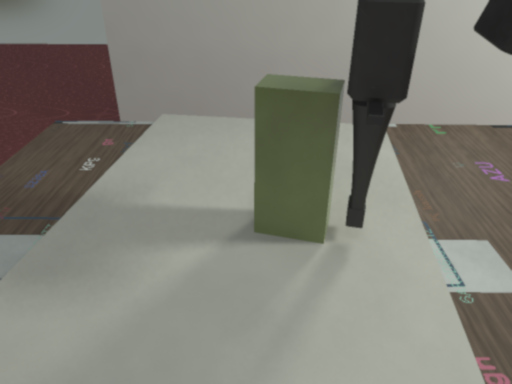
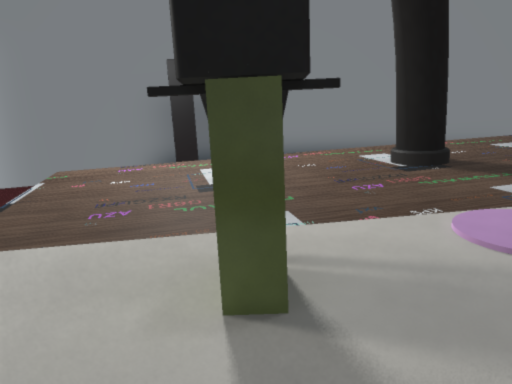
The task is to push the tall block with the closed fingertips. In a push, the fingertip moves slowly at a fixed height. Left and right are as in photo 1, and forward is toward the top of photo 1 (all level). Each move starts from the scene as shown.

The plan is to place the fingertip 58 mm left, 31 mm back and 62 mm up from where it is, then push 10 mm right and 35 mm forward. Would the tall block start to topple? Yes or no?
Yes

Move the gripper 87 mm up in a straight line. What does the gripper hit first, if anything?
Nothing

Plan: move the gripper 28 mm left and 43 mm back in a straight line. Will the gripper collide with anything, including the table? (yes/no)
yes

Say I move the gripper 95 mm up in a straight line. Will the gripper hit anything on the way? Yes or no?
No
